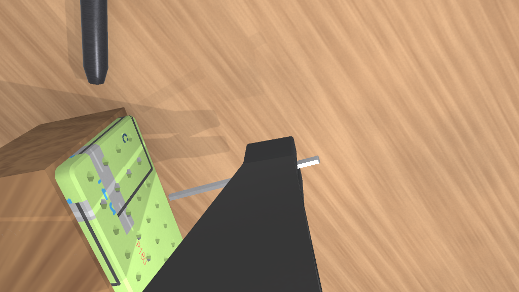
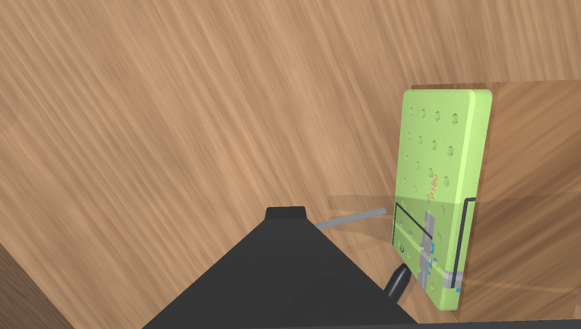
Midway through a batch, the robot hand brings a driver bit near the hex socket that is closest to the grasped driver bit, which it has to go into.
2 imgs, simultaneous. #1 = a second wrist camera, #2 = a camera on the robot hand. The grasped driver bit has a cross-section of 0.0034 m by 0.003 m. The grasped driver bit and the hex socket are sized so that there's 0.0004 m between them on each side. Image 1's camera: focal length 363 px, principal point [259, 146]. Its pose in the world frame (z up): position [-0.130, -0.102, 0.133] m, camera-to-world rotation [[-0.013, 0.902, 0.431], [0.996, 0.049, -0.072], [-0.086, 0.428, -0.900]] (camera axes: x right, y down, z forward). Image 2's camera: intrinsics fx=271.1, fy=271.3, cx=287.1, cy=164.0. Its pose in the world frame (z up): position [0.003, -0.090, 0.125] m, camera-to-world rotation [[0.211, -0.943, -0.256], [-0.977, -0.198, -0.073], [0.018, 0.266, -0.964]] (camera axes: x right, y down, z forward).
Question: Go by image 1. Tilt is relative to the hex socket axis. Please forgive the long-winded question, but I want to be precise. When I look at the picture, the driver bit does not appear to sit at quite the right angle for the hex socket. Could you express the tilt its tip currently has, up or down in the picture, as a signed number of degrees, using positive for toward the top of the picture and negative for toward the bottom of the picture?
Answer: -5°
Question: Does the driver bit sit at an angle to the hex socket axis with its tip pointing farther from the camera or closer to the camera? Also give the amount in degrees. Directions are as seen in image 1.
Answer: Farther, 10 degrees
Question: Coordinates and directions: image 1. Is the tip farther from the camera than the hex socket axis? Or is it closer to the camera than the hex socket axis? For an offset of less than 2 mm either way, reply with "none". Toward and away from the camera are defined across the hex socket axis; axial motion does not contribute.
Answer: none
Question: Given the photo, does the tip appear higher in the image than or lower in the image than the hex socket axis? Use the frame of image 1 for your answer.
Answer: Lower
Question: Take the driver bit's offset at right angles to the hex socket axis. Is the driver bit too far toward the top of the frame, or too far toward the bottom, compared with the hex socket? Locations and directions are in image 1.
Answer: Too far toward the bottom
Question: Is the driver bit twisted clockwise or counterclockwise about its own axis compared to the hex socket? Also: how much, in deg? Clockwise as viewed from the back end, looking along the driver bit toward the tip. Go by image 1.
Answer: Hard to tell from this view: probably between 6 degrees clockwise and 31 degrees counterclockwise. I'd look again from closer, or from another side.
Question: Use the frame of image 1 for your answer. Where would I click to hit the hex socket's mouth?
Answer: [139, 196]
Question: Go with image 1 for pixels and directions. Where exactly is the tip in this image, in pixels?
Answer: [170, 197]
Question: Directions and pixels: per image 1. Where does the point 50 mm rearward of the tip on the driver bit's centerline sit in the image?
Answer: [276, 170]
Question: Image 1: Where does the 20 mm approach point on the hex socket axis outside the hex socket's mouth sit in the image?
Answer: [181, 190]
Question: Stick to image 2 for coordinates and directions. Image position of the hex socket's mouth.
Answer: [413, 212]
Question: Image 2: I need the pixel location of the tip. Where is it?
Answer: [384, 210]
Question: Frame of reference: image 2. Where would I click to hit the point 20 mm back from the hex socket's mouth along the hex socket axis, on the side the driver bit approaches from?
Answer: [372, 214]
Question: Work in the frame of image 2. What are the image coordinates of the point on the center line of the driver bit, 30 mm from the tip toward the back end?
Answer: [325, 224]
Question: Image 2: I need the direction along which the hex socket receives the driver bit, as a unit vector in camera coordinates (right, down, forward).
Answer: [1.00, -0.03, 0.01]
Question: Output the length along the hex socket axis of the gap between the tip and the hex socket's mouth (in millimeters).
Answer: 14 mm
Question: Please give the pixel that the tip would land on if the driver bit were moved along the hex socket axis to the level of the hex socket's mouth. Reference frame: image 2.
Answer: [414, 209]
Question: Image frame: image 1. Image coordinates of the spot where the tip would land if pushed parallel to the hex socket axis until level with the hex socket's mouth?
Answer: [140, 201]
